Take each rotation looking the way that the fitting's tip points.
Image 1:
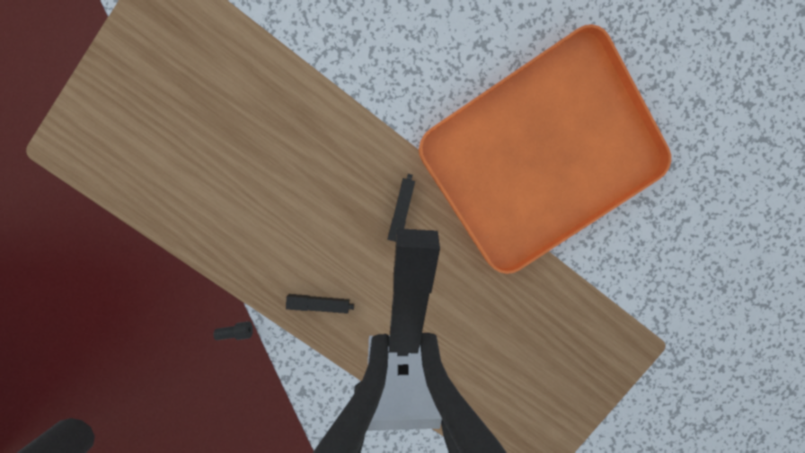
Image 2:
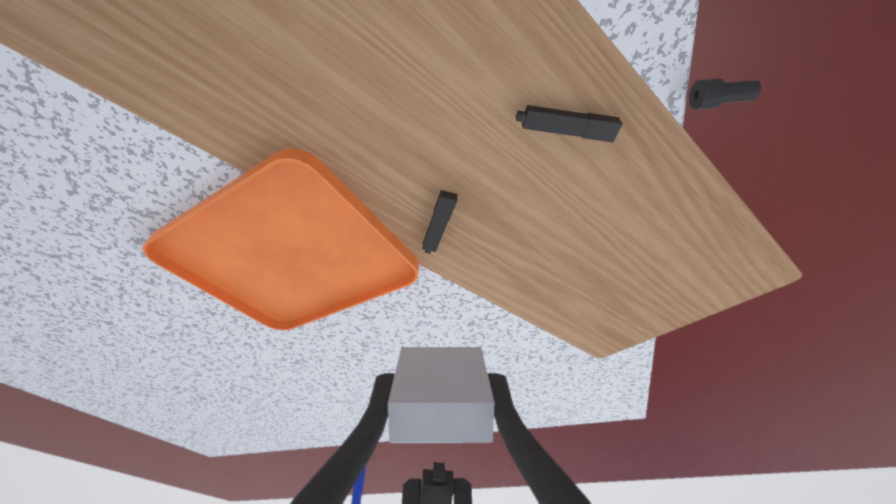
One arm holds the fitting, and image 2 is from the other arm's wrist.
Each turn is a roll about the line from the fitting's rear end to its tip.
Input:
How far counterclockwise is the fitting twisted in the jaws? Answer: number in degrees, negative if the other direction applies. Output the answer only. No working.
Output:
-1.1
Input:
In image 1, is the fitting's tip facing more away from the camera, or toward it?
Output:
Away
